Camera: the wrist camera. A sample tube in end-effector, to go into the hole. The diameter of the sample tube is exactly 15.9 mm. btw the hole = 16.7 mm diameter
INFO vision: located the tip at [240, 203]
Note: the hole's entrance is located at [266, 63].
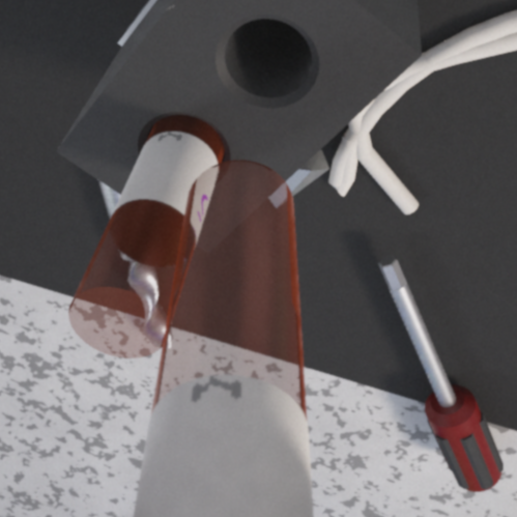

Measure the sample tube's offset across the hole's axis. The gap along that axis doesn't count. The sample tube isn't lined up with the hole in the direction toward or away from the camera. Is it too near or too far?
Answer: Too far

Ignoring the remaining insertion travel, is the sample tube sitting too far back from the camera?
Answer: Yes.

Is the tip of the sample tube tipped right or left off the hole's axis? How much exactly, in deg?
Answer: 6° left

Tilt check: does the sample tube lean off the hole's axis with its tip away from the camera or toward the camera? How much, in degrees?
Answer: 8° away

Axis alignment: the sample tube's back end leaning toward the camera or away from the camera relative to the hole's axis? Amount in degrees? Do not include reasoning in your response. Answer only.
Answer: 8° toward

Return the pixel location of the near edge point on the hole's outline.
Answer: [277, 23]

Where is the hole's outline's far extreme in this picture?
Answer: [257, 99]

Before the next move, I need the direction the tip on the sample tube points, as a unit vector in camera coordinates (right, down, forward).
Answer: [0.01, -0.49, 0.87]

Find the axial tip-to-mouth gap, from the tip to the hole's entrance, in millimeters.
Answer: 38.0

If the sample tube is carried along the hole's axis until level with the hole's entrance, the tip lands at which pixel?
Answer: [271, 80]

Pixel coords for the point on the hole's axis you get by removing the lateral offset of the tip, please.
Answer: [234, 183]
